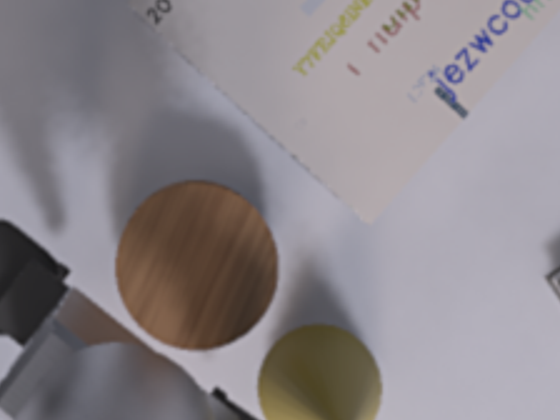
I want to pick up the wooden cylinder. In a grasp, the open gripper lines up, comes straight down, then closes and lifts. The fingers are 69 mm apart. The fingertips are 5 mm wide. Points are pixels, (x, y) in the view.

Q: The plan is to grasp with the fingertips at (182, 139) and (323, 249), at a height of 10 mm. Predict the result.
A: It slips out as the fingers close.
